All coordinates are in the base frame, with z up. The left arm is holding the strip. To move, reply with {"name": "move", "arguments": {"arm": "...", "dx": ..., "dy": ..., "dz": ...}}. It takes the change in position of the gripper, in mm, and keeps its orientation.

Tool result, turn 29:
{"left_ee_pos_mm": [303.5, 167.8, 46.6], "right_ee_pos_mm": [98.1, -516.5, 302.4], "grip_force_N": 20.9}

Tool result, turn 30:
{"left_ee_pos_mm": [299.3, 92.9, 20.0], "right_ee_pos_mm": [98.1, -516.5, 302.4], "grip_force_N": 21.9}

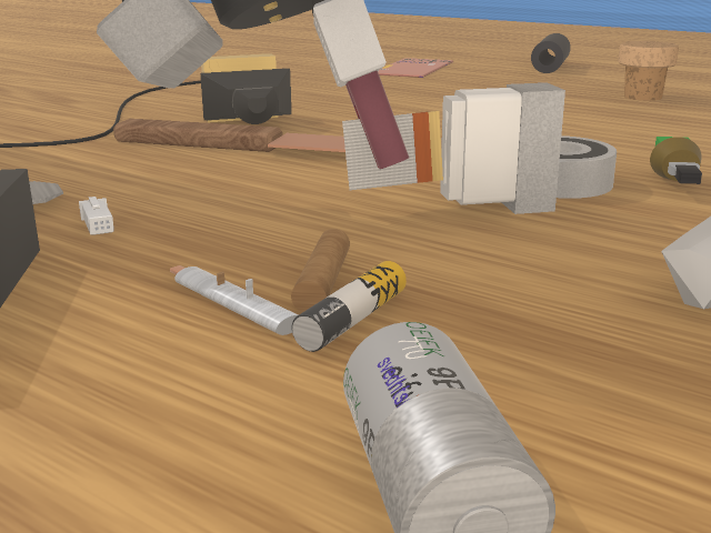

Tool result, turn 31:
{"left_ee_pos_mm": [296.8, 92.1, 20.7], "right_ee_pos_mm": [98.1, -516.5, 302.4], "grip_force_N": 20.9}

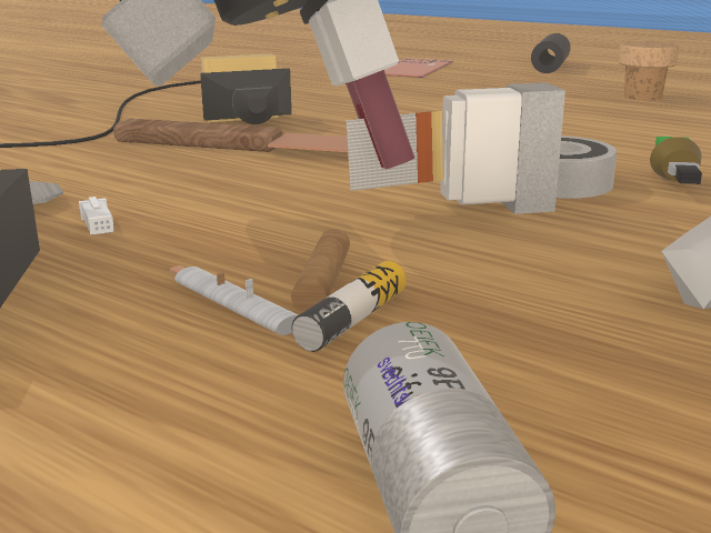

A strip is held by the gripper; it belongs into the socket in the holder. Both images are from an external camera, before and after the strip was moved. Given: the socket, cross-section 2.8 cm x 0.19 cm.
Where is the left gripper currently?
[296.8, 92.1, 20.7]
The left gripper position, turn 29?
[303.5, 167.8, 46.6]
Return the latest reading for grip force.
20.9 N
